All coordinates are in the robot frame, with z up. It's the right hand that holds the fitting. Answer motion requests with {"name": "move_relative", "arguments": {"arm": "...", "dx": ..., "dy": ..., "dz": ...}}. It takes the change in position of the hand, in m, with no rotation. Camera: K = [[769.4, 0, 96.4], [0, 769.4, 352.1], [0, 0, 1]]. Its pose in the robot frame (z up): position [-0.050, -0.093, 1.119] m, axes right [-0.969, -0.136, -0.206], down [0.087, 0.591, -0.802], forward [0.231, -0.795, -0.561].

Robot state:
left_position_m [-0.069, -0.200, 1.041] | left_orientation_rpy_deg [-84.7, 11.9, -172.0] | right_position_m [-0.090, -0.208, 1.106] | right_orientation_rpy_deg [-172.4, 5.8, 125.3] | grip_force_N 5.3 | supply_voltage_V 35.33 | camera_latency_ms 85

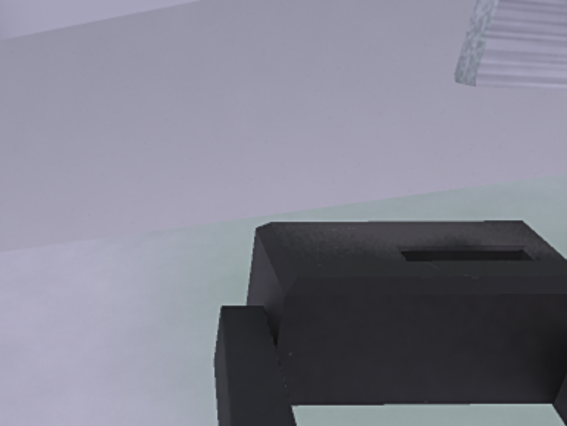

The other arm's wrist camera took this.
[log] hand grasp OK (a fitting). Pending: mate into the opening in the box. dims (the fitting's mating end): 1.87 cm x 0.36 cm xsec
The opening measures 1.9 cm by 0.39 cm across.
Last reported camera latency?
85 ms
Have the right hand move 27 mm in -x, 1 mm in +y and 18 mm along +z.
{"name": "move_relative", "arguments": {"arm": "right", "dx": -0.027, "dy": 0.001, "dz": 0.018}}
